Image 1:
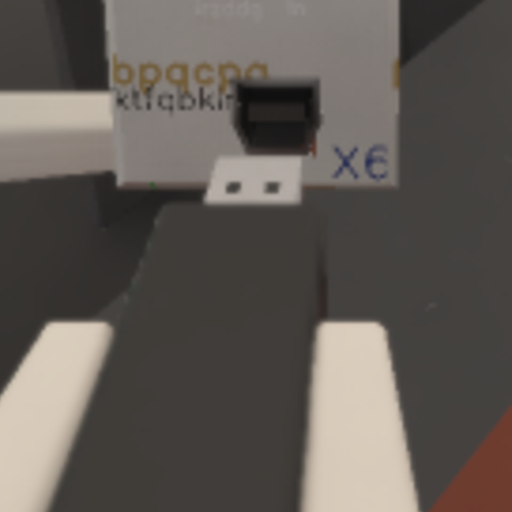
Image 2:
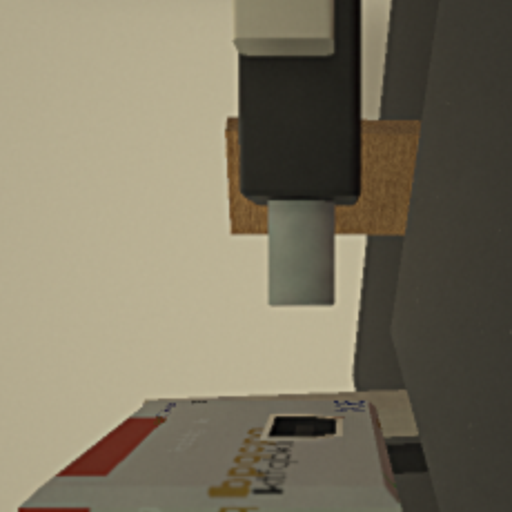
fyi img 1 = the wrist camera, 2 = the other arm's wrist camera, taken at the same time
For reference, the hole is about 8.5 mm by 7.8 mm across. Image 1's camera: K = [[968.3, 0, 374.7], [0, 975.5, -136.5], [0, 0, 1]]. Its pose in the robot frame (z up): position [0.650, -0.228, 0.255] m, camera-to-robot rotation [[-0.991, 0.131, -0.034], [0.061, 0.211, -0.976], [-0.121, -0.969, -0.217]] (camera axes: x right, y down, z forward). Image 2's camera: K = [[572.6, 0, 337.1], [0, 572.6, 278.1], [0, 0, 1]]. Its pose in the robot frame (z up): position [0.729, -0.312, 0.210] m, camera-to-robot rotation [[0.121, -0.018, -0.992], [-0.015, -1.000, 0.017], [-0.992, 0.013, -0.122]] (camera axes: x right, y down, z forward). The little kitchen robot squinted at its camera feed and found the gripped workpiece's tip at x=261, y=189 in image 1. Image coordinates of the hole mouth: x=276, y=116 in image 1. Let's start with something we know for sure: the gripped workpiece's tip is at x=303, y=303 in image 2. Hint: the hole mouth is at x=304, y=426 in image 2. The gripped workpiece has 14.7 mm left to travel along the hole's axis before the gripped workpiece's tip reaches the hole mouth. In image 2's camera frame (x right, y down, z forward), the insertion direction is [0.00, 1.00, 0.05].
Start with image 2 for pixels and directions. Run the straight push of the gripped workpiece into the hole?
Yes. It's lined up and straight, so slide it straight in.
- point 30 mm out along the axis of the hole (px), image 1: x=239, y=293
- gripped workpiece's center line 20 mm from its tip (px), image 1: x=230, y=334
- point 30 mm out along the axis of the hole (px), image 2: x=303, y=173
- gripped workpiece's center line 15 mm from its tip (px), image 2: x=303, y=175
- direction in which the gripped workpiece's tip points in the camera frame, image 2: [0.00, 1.00, 0.05]
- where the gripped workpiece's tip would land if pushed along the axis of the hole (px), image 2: x=304, y=426
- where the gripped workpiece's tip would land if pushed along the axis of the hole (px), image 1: x=276, y=116
